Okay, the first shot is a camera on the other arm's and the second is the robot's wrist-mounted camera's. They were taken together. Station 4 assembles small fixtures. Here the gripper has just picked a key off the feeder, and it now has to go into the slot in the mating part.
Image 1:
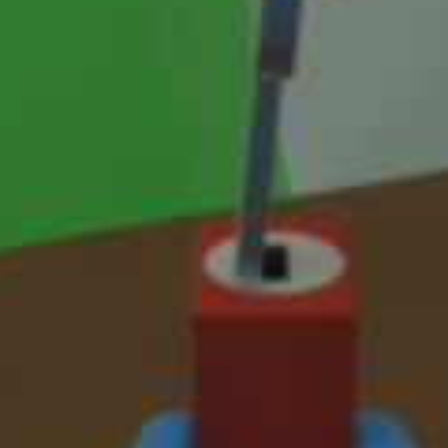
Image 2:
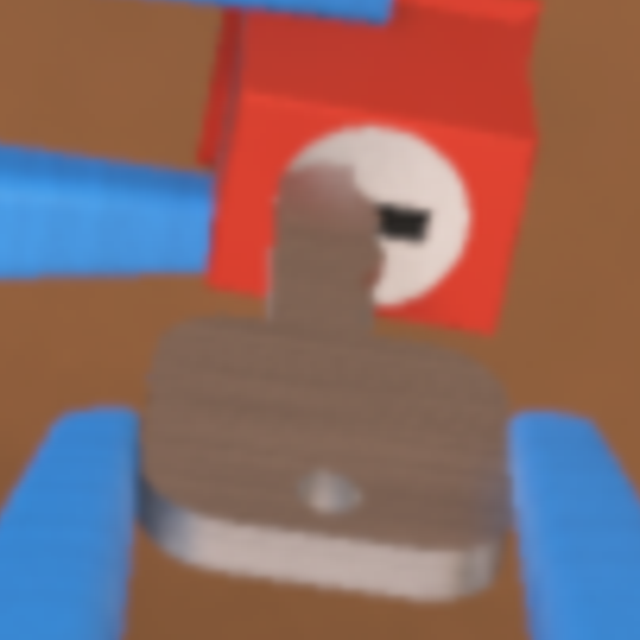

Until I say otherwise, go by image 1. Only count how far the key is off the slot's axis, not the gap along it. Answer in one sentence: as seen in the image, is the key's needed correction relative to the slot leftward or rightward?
Its needed correction is rightward.
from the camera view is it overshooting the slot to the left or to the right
to the left
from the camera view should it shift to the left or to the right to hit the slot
to the right
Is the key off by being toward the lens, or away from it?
Toward the lens, 3 mm.
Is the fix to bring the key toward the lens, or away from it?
Away from the lens, 3 mm.
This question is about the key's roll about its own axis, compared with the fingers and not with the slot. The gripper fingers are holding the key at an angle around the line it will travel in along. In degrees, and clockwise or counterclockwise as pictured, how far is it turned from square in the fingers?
8 degrees, clockwise
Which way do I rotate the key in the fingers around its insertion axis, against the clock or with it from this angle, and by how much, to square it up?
Against the clock, 8°
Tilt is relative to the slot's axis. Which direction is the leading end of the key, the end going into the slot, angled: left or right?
left
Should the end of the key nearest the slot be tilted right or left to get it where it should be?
right
